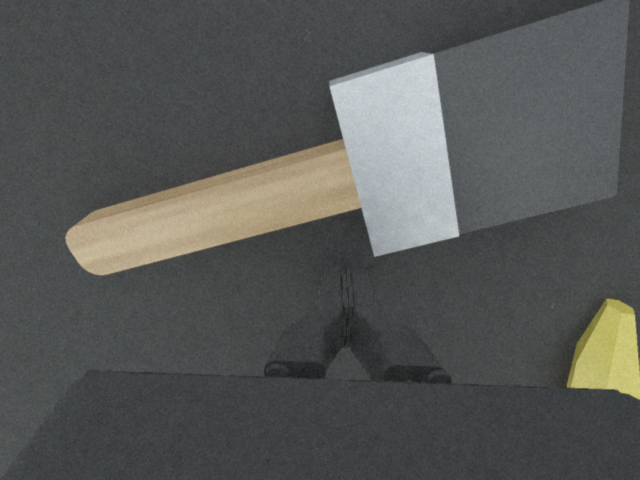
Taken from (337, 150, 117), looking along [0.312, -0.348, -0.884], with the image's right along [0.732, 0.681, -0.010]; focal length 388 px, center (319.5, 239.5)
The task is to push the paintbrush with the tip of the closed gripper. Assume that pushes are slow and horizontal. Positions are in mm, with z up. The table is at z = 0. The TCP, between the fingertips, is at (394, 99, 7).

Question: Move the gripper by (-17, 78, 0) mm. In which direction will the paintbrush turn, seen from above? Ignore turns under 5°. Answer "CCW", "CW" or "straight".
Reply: CCW

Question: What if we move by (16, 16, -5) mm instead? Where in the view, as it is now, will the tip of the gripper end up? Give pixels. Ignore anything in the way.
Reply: (407, 275)

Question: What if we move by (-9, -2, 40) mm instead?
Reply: (318, 361)

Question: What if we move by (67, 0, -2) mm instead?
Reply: (462, 377)
